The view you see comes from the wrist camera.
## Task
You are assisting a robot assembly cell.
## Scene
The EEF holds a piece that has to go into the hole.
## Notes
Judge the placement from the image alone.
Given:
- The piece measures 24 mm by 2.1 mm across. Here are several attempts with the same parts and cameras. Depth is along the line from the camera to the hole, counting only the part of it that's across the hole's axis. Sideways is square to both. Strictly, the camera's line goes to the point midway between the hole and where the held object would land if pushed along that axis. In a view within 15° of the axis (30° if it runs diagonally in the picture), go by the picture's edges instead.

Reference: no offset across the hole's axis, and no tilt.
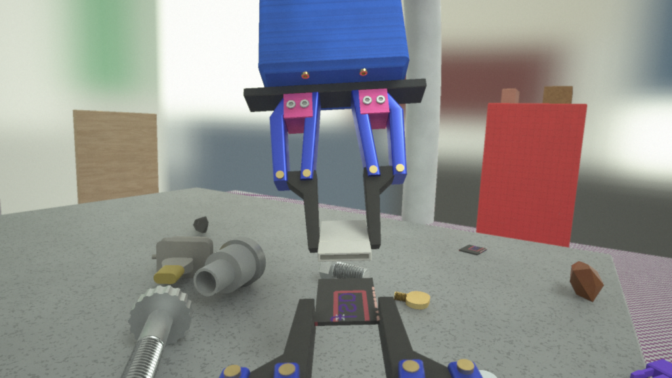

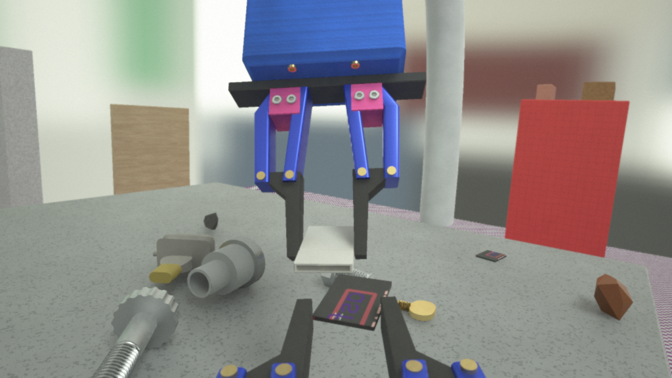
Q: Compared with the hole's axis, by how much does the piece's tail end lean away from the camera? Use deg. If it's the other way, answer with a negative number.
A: +4
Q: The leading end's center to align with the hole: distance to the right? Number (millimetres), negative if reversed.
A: -19.2
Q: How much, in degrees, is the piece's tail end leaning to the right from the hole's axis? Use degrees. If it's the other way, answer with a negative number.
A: -14
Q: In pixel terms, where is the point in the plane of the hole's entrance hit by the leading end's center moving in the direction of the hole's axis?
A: (365, 273)

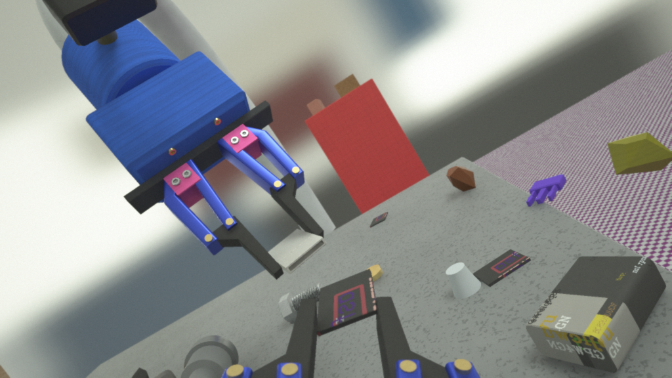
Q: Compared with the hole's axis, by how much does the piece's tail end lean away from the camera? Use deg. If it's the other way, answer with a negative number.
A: -14
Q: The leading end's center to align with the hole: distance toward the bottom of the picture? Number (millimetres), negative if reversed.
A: -2.4
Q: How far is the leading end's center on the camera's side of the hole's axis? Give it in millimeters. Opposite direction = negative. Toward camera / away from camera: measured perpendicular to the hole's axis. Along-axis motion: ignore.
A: -1.6
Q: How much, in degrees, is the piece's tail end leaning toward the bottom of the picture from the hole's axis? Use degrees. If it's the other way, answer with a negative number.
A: +25
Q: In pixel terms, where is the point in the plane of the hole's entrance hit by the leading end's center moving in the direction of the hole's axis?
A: (306, 260)

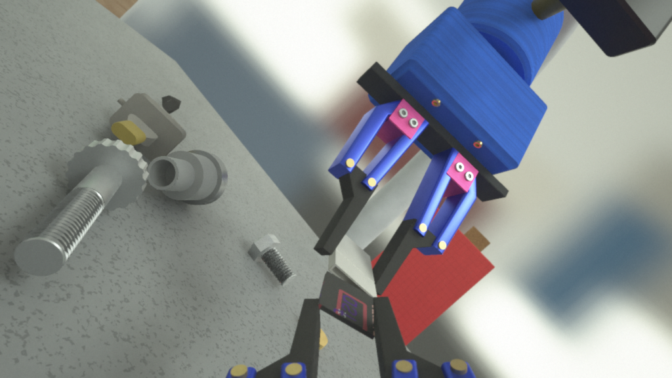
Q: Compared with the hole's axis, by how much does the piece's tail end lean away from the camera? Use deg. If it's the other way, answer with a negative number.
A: -6
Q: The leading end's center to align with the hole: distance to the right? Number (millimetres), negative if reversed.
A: +1.7
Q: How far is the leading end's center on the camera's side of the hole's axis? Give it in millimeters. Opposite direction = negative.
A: +1.6
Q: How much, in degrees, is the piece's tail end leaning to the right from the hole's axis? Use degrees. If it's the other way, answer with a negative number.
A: -3
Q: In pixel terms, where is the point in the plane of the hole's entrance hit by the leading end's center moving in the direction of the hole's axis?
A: (349, 282)
